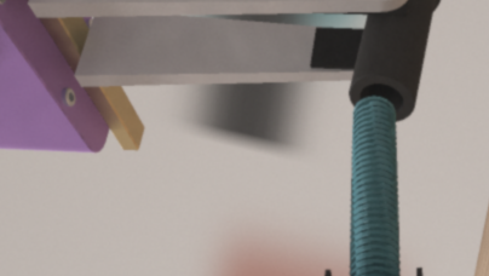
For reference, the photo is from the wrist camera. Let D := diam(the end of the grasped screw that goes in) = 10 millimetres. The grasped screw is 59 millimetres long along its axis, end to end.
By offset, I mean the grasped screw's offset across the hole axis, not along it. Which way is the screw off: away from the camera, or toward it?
toward

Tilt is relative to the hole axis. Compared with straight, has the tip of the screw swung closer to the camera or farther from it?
farther

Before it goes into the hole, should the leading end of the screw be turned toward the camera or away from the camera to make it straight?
toward

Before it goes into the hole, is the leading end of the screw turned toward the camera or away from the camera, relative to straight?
away

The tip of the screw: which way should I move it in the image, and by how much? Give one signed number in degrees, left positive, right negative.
-8.7°
